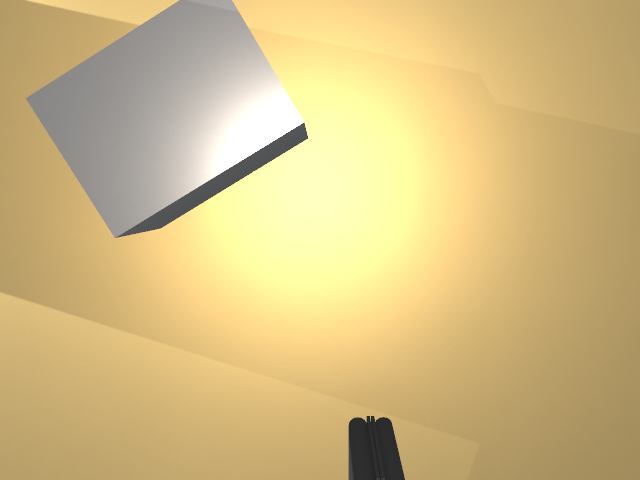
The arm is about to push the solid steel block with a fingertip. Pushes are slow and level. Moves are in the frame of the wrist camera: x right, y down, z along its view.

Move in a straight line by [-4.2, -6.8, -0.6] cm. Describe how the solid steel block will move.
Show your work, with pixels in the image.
The push goes from [369, 448] to [169, 134].
In the image, it goes mostly up.
The center of mass is at [185, 120].
The push's line passes left of the center of mass.
Pushing up, left of the center of mass, turns it clockwise.
Answer: It slides, and turns clockwise by about 20° (seen from above).
